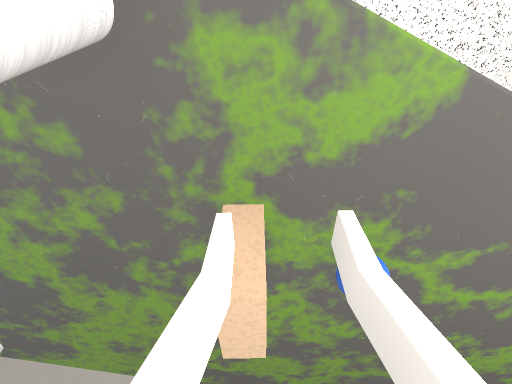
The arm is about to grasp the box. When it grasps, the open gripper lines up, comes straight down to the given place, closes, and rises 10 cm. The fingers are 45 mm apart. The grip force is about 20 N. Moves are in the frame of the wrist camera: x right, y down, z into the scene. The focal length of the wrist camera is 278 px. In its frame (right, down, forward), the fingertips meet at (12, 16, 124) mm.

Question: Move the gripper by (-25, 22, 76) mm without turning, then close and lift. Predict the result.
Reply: It's held firmly, and lifts cleanly.

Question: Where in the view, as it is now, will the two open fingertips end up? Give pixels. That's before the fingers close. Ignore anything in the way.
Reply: (206, 246) and (268, 245)
